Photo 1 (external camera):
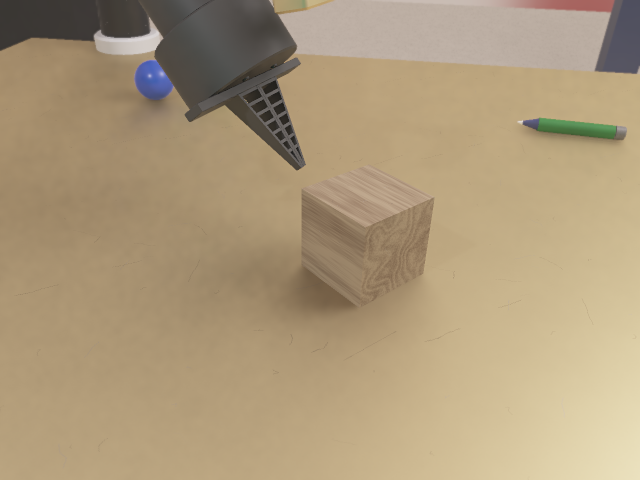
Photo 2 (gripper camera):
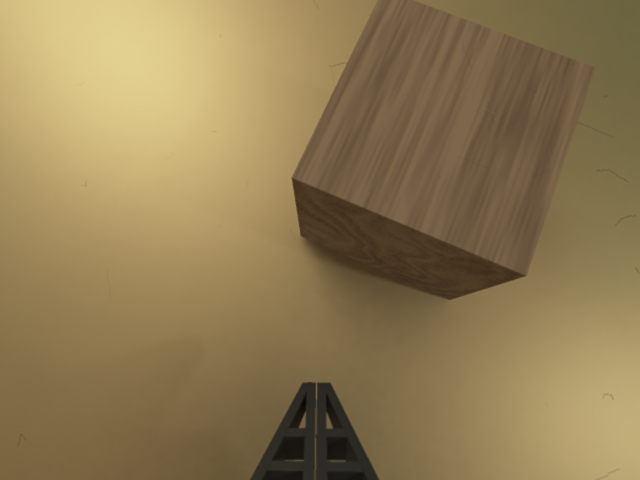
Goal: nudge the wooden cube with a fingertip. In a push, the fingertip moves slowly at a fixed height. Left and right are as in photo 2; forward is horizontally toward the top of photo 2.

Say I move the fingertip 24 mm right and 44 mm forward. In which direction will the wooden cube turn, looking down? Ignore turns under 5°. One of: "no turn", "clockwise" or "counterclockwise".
no turn

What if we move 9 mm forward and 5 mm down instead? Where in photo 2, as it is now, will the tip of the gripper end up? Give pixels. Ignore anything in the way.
(316, 349)

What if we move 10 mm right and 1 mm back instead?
(359, 396)
